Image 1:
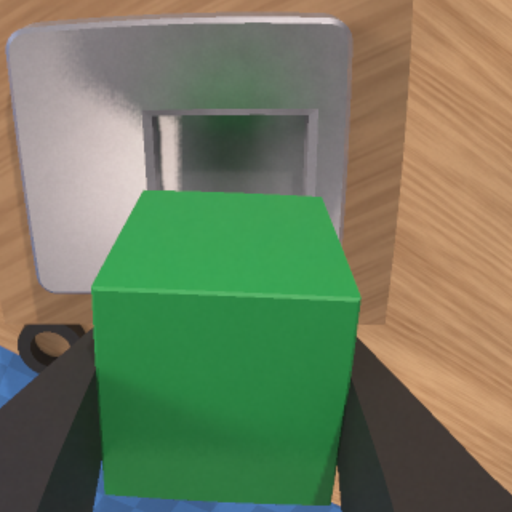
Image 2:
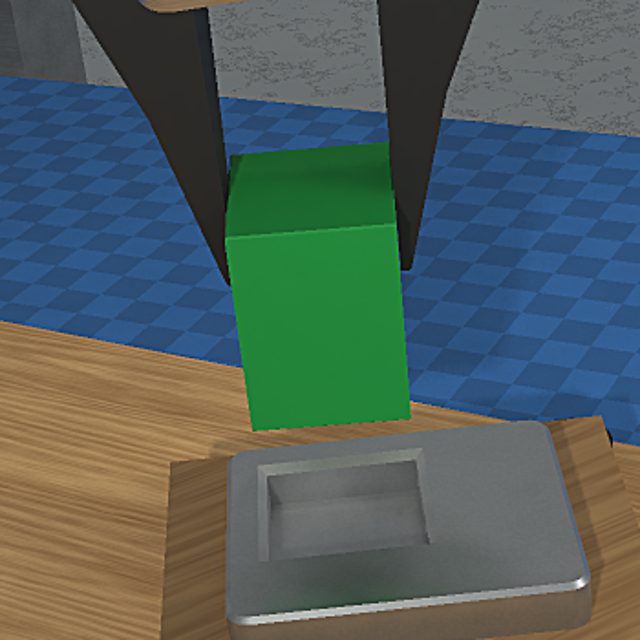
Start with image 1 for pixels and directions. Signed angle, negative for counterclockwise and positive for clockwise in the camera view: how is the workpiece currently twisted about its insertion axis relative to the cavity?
2°

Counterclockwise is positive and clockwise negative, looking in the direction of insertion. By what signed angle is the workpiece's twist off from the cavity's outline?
-2°

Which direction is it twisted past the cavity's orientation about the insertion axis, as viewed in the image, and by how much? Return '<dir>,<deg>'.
clockwise,2

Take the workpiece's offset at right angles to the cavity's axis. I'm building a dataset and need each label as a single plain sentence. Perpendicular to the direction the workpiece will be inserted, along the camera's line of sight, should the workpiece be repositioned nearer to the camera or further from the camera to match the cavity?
It should be repositioned nearer to the camera.

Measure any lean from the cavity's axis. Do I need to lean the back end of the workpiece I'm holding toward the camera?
No.

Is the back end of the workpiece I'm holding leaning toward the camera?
Yes.
